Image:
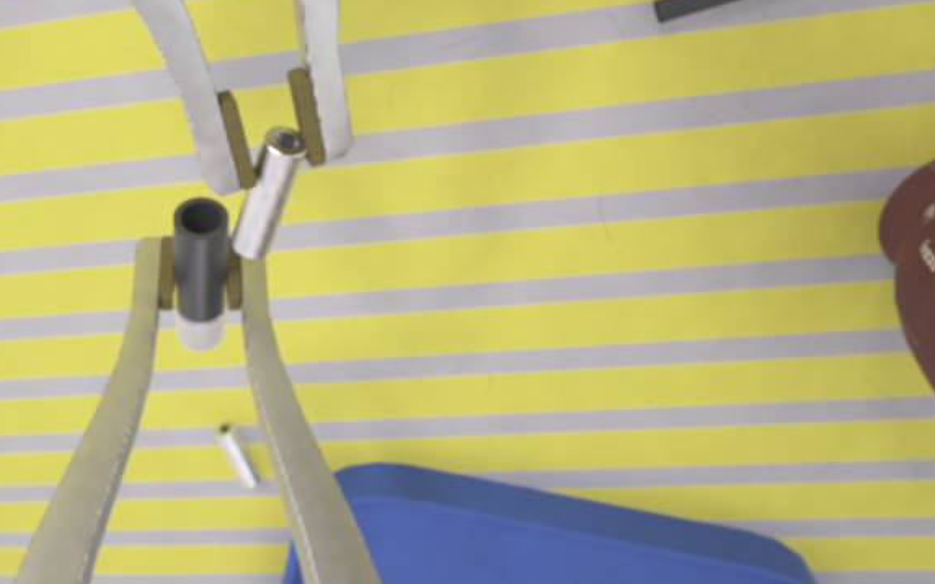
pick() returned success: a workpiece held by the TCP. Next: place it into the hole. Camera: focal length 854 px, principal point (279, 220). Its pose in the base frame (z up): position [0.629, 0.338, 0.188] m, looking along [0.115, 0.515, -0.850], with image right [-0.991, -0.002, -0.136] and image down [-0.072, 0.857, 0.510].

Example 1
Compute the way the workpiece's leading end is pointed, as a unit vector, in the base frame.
[0.27, 0.94, -0.21]

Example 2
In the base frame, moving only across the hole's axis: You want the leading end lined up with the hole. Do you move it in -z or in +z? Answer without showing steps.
-z

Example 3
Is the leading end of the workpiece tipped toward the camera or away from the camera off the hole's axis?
toward

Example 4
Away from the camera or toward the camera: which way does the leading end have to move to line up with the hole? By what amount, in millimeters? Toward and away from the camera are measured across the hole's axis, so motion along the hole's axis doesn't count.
away, 5 mm

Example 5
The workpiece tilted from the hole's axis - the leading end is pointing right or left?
left

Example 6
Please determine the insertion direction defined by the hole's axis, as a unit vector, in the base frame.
[0.11, 0.94, -0.31]

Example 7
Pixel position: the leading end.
(251, 243)

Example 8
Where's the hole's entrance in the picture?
(201, 218)

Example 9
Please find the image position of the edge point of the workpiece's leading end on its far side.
(251, 228)

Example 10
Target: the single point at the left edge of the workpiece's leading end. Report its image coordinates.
(231, 239)

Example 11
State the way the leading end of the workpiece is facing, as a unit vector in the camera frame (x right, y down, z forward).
[-0.25, 0.68, 0.69]

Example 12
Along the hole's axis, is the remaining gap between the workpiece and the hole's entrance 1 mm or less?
yes

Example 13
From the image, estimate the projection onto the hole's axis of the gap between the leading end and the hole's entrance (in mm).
1 mm

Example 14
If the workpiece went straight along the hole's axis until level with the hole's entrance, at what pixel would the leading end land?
(251, 246)

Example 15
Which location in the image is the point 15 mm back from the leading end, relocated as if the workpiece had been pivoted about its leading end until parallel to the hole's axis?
(256, 180)
